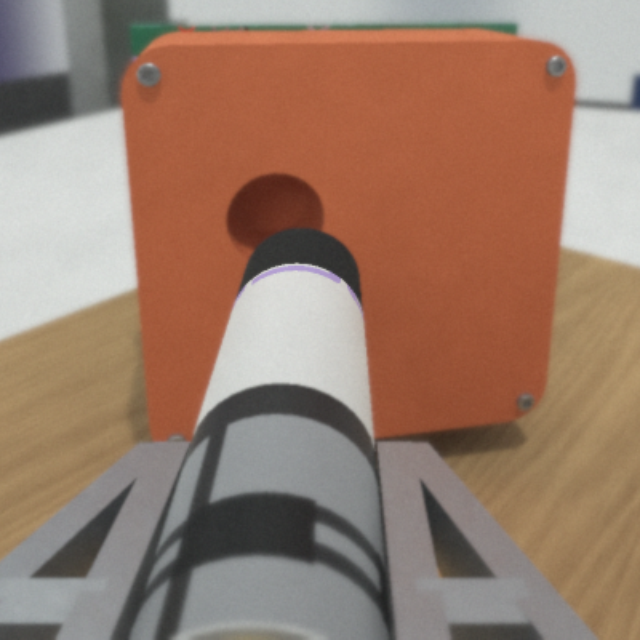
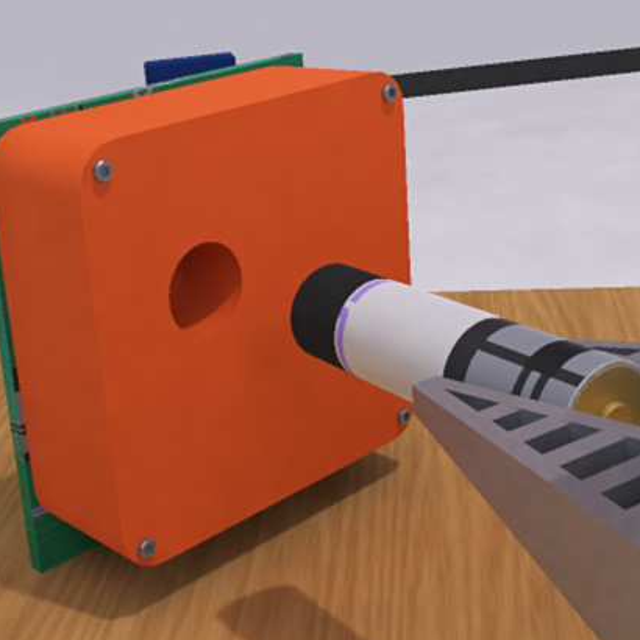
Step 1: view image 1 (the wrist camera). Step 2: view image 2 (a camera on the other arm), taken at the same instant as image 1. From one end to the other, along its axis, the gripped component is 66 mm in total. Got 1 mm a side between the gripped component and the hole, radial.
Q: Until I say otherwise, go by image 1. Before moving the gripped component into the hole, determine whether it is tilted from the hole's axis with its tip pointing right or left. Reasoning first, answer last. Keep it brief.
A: Tip at (302, 281)
50 mm back along its center line: (273, 542)
If it were straight, that would be at (376, 536)
The difference has a component of 101.4 px left
At about 11.99 px/mm, that's 101.4 / 11.99 = 8.5 mm
Its tail end leans asin(8.5 / 50) = 10° that way, so its tip points right
Answer: right
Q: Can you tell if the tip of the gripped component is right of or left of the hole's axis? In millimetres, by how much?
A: right, 1.6 mm
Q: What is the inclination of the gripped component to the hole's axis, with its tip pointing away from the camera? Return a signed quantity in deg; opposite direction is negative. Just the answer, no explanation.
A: 2
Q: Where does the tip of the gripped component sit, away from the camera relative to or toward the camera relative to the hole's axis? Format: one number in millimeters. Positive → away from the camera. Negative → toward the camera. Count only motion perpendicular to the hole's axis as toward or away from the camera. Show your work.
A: Image 1: tip at (302, 281), hole at (276, 220)
Image 2: tip at (329, 310), hole at (206, 289)
Let g be the gap along the axis, d the offset away from image 1's camera, and s the offset to the right in image 1
s ≈ 1.6 mm
In image 1 it looks 10.3 mm out along the axis: 0.36 g + 0.93 d - 0.02 s = 10.3
In image 2 it looks 23.2 mm out along the axis: 0.68 g + 0.48 d + 0.55 s = 23.2
Solving: g = 34.4 mm, d = -2.2 mm
Answer: -2.2
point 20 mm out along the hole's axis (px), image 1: (286, 258)
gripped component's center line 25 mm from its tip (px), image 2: (418, 346)
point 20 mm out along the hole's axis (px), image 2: (273, 308)
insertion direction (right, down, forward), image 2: [-0.62, -0.16, 0.77]
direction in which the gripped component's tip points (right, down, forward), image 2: [-0.47, -0.20, 0.86]
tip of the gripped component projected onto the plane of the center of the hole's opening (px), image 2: (209, 277)
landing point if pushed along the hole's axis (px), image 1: (281, 209)
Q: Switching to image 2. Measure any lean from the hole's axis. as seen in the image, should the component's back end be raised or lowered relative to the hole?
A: it should be raised.
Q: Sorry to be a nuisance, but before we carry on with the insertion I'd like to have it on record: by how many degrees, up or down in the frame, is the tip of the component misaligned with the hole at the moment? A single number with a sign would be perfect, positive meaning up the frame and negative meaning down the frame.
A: +4°
